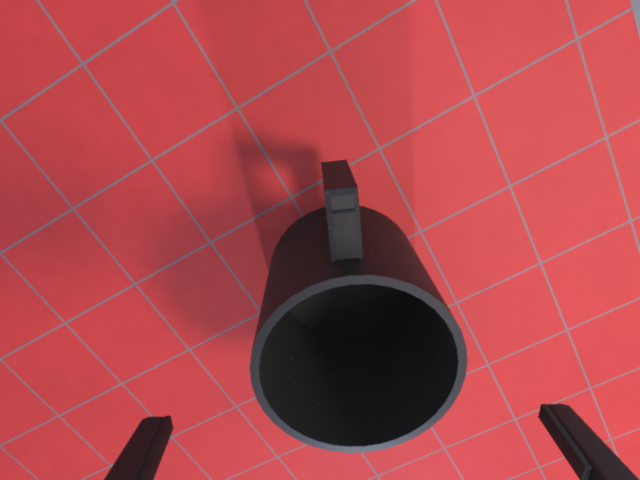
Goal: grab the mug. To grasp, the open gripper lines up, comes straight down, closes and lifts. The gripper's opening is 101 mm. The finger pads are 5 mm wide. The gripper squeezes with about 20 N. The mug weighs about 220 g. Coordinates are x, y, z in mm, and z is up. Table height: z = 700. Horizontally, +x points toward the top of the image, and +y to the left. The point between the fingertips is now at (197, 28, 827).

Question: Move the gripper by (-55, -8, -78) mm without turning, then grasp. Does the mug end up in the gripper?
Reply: No.

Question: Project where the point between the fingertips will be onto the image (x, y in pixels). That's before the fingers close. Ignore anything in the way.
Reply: (352, 382)

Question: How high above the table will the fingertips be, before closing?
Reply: 49 mm
